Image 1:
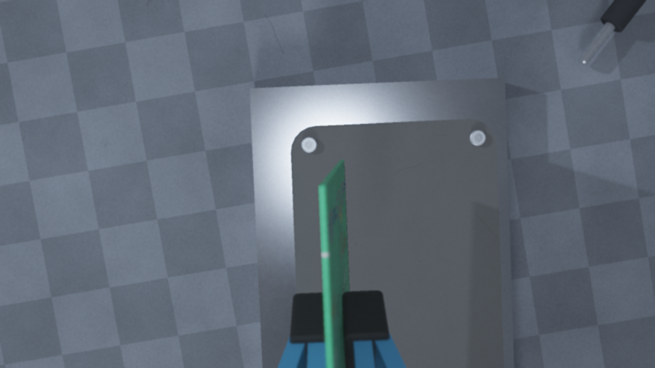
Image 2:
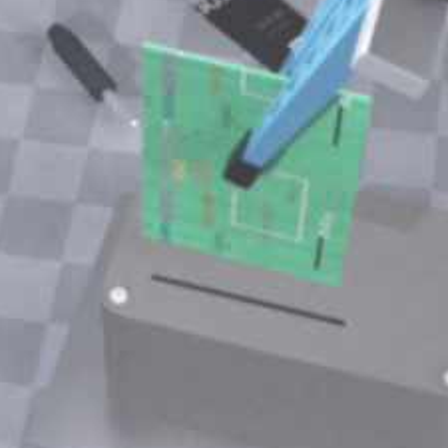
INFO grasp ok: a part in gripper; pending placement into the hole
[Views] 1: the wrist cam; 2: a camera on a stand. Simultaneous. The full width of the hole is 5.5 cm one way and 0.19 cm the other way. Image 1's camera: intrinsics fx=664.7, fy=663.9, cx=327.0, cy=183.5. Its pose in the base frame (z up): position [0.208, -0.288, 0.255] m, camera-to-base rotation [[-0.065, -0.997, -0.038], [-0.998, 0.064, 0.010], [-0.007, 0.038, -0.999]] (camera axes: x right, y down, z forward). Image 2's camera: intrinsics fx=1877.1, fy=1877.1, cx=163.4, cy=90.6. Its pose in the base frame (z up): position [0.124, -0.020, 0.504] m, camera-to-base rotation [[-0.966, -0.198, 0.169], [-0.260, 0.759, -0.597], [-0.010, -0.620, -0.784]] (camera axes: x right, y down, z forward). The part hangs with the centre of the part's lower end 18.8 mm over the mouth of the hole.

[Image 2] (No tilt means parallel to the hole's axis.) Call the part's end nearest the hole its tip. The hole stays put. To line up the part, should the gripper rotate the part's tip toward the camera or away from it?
Rotate the tip 3.1° toward the camera.
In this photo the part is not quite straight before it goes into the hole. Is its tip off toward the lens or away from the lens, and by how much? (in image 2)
Away from the lens, 3.1°
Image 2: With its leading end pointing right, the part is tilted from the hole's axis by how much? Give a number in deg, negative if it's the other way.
-1.3
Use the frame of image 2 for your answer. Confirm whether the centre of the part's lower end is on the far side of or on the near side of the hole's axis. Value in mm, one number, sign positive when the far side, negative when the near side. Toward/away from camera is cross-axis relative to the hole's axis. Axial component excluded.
1
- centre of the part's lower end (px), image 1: [346, 263]
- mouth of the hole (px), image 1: [345, 262]
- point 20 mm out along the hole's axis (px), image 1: [346, 274]
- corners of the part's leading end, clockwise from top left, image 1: [340, 165], [344, 165], [352, 360], [348, 360]
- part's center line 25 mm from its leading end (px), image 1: [344, 285]
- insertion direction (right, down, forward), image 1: [0.01, -0.04, 1.00]
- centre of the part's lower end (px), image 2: [239, 259]
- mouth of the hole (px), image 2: [247, 299]
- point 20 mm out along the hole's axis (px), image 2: [248, 259]
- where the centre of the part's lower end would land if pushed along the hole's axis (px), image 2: [238, 297]
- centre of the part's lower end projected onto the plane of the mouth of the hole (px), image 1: [345, 253]
